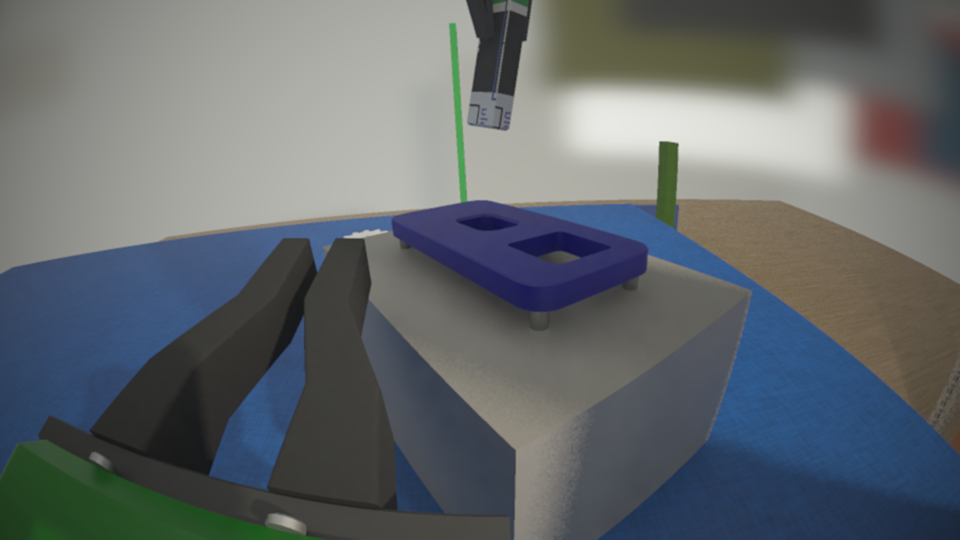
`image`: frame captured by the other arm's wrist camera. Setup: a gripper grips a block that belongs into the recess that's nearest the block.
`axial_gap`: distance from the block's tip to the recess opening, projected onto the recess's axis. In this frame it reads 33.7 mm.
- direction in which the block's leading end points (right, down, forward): [-0.14, 0.92, 0.36]
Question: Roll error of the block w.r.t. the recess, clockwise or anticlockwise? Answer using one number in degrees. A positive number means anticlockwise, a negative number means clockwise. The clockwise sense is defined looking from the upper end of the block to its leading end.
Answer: 5
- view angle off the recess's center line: 76 degrees
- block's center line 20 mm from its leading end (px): (495, 71)
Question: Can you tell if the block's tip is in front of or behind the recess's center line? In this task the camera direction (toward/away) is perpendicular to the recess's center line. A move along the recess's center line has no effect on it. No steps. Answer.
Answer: in front
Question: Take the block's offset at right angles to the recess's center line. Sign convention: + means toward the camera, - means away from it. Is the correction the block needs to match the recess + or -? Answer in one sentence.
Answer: The correction is -.
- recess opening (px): (487, 221)
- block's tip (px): (487, 128)
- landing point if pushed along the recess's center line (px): (492, 222)
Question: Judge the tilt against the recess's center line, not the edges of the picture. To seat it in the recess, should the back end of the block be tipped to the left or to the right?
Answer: left
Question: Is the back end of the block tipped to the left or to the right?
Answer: right
